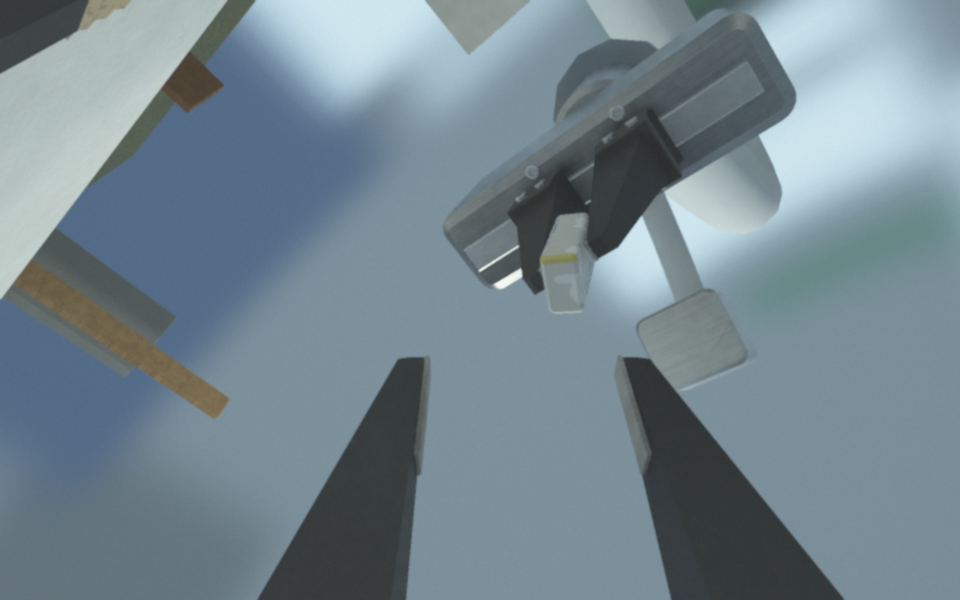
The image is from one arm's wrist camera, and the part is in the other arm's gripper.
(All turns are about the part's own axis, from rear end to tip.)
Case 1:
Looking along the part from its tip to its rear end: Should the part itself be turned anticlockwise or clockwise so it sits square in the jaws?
Anticlockwise

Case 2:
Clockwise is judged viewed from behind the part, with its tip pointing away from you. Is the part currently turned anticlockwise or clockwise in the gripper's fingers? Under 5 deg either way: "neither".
Anticlockwise

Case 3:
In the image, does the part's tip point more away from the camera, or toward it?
Toward
